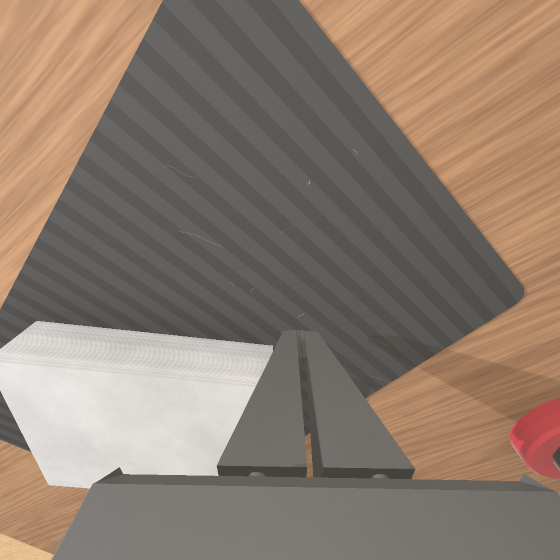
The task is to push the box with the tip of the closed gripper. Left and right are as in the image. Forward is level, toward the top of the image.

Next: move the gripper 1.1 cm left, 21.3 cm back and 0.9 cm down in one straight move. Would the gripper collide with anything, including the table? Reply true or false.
false

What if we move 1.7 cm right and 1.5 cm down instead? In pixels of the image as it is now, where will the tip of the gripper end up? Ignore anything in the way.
(325, 318)

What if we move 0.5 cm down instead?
(299, 327)

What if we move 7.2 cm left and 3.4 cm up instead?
(157, 375)

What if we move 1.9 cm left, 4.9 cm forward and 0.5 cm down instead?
(266, 253)
